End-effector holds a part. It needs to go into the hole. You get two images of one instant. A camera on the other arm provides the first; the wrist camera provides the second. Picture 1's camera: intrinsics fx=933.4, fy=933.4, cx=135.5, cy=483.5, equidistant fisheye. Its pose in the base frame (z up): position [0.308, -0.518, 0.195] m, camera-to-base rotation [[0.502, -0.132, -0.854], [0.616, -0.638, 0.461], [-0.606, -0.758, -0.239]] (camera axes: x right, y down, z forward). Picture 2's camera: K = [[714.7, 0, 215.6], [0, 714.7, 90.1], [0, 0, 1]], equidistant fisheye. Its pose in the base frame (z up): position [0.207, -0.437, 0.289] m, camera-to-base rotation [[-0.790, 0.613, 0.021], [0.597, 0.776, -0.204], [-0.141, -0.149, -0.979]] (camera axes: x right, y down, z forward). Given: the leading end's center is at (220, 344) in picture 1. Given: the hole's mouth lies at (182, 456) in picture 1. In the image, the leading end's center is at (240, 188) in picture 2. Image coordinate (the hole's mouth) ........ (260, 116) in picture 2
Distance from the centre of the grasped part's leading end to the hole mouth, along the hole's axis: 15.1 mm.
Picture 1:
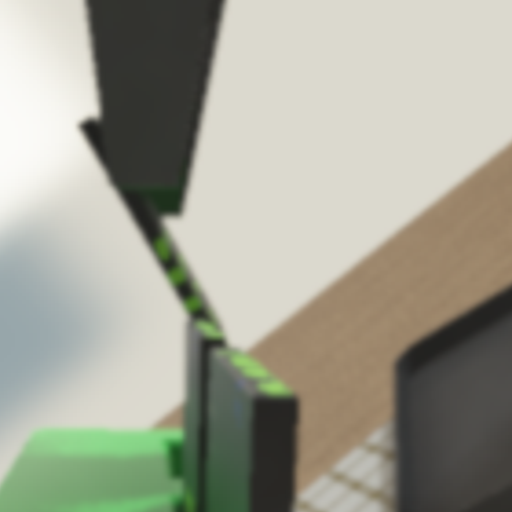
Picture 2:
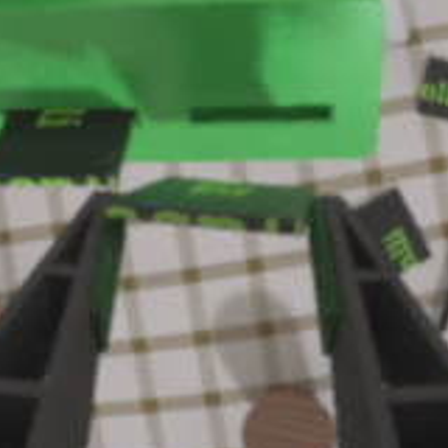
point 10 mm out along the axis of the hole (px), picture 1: (183, 381)
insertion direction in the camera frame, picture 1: [-0.01, 0.97, 0.23]
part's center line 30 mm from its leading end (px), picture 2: (205, 216)
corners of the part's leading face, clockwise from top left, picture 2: (168, 175), (315, 187), (314, 200), (167, 188)
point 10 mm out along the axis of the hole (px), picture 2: (259, 147)
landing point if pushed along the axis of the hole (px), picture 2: (242, 137)
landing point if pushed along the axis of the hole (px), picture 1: (217, 461)

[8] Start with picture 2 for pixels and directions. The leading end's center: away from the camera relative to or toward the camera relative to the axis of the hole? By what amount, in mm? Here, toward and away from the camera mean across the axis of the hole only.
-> away, 4.6 mm

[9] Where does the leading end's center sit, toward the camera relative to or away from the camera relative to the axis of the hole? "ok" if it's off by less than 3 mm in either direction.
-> away

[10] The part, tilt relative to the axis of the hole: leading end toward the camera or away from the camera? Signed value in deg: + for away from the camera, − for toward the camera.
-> 30

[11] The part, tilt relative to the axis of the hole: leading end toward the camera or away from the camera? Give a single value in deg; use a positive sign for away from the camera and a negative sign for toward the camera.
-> 30

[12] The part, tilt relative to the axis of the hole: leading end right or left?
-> right

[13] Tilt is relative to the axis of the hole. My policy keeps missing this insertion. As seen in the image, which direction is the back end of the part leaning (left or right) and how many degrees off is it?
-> Left, 7 degrees

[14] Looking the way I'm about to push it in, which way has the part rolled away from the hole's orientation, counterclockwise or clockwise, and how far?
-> Clockwise, 3°.

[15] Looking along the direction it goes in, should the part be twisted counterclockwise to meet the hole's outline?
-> Yes.
